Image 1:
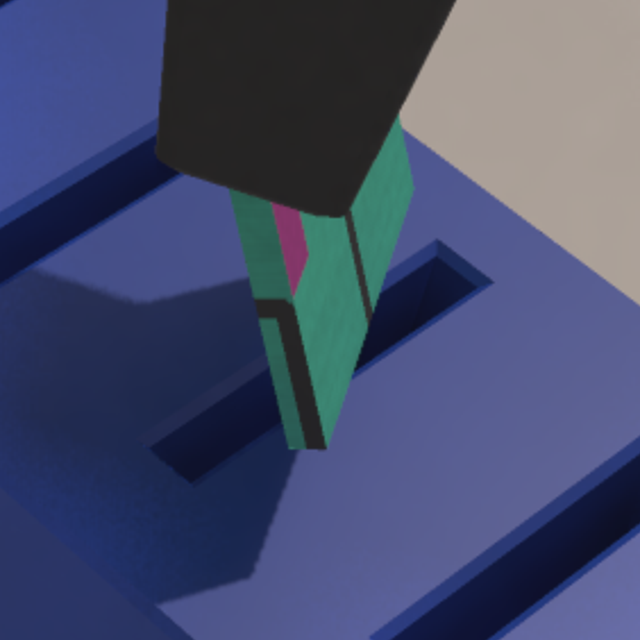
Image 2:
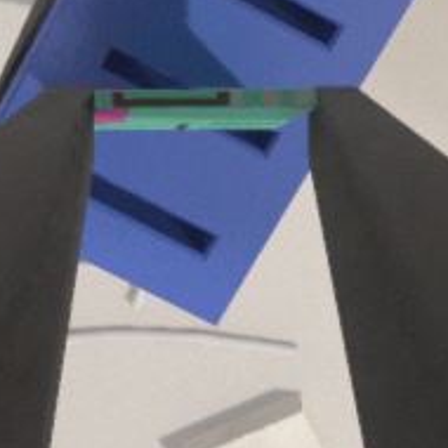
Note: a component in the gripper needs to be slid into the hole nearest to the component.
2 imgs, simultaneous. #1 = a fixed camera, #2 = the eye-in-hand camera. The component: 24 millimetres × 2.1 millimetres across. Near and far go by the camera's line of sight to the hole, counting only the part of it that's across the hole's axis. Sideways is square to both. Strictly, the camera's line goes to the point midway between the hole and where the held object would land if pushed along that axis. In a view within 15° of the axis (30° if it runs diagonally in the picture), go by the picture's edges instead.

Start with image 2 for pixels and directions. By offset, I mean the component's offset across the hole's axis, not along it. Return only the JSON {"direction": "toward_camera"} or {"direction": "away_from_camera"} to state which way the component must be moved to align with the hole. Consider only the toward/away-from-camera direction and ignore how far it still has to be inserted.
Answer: {"direction": "toward_camera"}

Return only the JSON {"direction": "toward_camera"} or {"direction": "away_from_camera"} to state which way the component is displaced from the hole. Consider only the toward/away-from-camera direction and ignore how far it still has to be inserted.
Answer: {"direction": "away_from_camera"}

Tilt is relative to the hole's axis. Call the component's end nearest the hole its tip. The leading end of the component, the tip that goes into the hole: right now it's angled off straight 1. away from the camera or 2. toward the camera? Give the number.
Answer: 1

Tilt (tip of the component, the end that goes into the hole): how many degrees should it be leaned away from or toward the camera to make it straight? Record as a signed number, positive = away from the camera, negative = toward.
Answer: -23°

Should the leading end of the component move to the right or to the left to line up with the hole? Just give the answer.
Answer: Right

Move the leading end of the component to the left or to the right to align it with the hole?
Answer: Right

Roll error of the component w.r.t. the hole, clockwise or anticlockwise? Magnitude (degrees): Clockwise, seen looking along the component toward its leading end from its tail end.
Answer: 29° anticlockwise

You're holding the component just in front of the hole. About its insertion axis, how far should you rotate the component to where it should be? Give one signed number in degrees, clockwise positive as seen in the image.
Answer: +29°
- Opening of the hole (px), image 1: (320, 358)
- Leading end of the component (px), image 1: (354, 315)
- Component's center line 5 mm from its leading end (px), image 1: (339, 244)
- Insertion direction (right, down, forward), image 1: [-0.07, 0.74, 0.67]
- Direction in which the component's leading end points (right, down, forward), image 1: [0.27, 0.84, 0.46]
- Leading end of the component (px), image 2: (183, 121)
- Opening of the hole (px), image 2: (188, 101)
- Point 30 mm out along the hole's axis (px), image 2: (189, 185)
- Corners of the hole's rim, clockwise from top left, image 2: (111, 48), (276, 134), (264, 154), (100, 68)
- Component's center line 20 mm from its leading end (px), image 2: (197, 108)
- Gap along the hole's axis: 4.8 mm
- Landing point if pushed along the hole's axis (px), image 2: (183, 109)
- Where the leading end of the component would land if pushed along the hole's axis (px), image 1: (336, 372)

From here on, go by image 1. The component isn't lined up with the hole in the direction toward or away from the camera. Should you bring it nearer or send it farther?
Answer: Farther

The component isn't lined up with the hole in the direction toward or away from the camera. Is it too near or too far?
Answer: Too near
